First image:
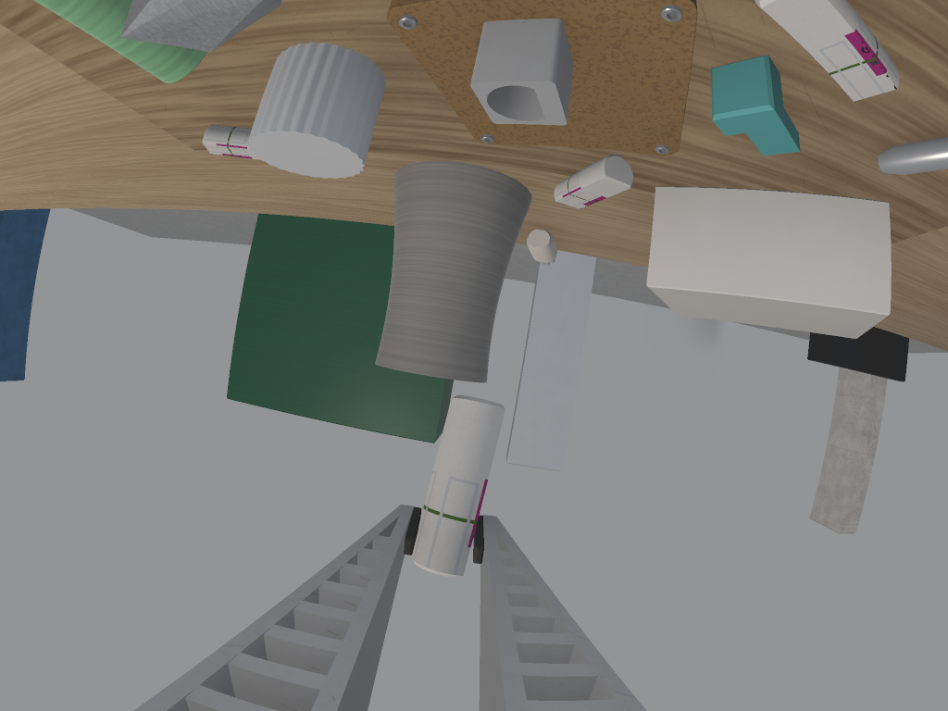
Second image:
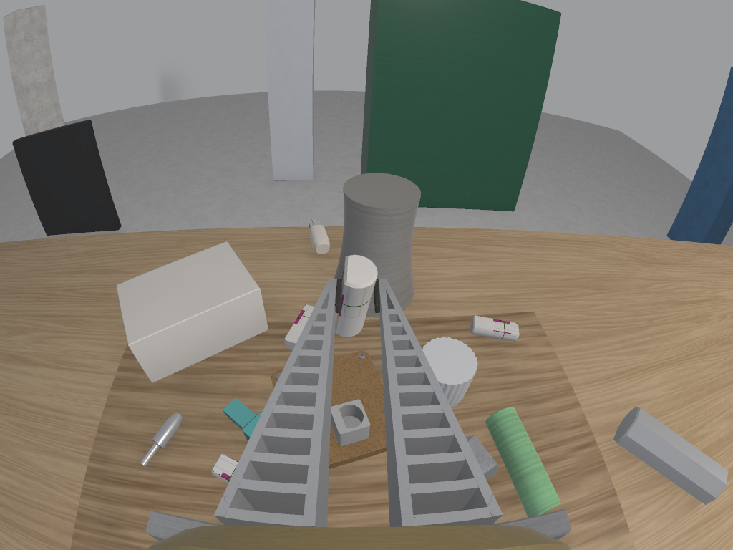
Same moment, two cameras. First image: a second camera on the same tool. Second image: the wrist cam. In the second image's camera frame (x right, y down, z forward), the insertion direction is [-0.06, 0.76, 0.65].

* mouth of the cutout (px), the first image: [520, 104]
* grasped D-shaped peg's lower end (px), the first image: [484, 403]
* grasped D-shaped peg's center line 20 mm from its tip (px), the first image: [463, 488]
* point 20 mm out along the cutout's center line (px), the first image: [508, 182]
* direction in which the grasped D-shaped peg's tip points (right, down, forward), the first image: [0.24, -0.95, 0.22]
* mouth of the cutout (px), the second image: [349, 416]
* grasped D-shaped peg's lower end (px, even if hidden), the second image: [346, 322]
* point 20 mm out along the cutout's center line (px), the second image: [350, 399]
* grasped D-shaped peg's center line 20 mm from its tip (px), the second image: [351, 298]
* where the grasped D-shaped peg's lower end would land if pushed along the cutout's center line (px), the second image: [344, 398]
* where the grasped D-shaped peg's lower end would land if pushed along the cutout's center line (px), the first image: [528, 129]

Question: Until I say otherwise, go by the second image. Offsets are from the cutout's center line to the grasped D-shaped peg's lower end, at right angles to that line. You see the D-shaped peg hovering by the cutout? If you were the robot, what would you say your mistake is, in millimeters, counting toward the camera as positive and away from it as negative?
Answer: -11.8 mm

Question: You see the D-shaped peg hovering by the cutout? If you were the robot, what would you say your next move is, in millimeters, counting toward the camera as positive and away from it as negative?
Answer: +11.8 mm

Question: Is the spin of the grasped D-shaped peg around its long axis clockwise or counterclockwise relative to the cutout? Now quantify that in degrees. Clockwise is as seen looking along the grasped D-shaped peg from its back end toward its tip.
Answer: 20 degrees clockwise

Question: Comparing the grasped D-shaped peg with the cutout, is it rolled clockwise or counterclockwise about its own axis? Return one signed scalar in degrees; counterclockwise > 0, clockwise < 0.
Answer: -20

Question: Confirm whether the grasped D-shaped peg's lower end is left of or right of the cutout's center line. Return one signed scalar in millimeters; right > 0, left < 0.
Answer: -3.4

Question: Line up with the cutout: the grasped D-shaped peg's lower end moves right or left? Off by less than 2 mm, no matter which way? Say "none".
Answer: right

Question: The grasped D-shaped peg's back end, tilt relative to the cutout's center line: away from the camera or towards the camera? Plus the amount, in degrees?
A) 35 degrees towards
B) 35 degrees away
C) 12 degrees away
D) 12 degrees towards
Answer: D

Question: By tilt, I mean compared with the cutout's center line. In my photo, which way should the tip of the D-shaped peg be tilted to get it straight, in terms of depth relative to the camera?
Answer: Toward the camera

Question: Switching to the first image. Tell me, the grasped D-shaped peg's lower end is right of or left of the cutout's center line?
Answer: right

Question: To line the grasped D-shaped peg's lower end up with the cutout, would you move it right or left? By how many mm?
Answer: 2.8 mm left
